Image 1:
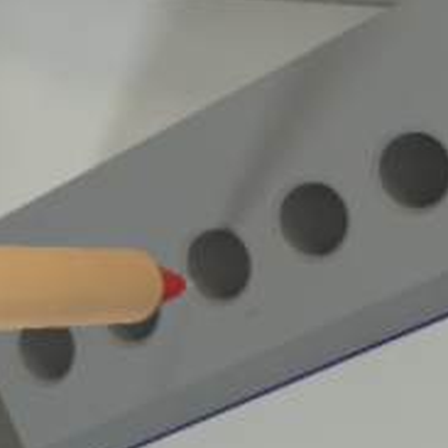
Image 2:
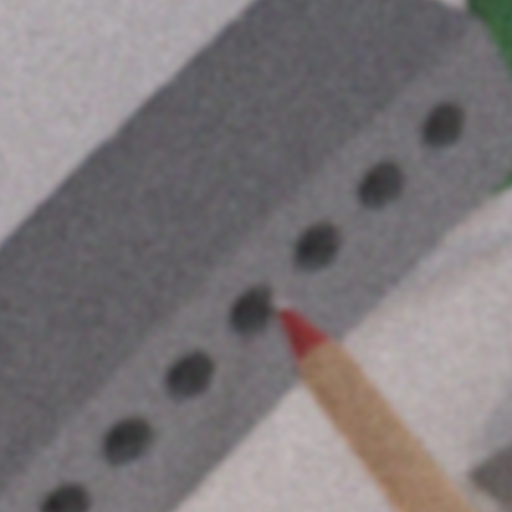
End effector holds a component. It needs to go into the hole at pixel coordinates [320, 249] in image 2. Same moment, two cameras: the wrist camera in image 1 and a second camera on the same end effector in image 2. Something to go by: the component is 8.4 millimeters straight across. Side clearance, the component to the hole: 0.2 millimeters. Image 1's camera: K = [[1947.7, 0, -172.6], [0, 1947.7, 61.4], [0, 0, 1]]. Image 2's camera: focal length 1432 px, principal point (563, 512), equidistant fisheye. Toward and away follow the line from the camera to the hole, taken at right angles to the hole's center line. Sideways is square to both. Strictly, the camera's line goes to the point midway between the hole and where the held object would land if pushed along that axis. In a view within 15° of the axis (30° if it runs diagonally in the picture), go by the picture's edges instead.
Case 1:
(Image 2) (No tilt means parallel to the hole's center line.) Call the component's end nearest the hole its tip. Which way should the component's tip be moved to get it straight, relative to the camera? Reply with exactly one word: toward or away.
toward
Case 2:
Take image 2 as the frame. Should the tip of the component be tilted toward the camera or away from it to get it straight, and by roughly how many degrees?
Toward the camera, 2°
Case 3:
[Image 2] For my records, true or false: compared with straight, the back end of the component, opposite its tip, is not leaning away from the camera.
True
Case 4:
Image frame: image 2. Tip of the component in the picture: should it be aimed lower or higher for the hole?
lower
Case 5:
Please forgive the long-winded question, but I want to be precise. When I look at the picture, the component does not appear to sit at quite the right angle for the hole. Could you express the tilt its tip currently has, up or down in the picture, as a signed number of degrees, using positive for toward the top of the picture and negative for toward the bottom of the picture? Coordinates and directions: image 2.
+9°
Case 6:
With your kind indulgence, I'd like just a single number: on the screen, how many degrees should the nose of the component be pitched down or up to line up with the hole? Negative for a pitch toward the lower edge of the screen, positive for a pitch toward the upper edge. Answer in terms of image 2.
-9°
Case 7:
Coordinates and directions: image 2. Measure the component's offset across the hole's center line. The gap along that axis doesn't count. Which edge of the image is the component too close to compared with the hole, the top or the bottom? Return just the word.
bottom
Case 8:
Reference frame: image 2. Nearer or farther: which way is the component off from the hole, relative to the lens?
Nearer
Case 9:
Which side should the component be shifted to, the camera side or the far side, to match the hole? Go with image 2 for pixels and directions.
The far side, 3 mm.
